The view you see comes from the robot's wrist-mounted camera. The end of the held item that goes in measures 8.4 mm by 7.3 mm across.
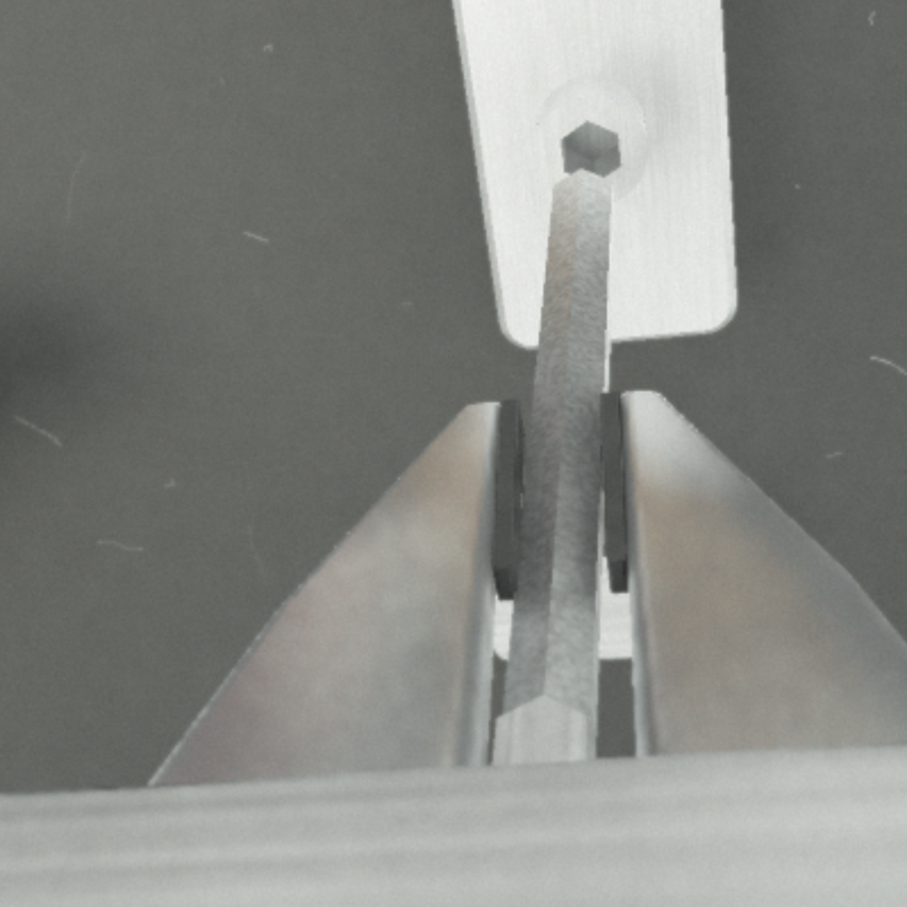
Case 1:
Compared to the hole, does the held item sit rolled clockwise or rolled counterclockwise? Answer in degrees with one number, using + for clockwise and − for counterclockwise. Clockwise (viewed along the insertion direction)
1
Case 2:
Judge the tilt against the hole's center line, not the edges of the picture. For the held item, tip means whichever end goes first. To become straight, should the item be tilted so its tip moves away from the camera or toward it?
It should be tilted so its tip moves away from the camera.
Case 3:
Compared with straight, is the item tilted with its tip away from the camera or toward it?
It's tilted with its tip toward the camera.
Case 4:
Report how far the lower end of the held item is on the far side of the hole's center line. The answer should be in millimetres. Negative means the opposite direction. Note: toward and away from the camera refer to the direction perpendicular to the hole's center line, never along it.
2.9
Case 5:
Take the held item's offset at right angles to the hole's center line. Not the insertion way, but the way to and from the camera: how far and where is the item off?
2.9 mm too far from the camera
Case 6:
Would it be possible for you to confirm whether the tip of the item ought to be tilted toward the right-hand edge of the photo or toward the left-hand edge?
It ought to be tilted toward the left-hand edge.
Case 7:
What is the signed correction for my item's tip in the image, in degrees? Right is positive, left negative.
-2°
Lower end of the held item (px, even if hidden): [584, 194]
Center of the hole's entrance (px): [590, 153]
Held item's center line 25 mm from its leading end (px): [575, 325]
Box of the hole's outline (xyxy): [560, 121, 621, 183]
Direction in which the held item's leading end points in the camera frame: [0.05, -0.68, 0.73]
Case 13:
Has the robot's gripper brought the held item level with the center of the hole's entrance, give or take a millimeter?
No
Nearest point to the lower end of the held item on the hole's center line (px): [590, 172]
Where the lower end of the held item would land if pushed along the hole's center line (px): [584, 174]
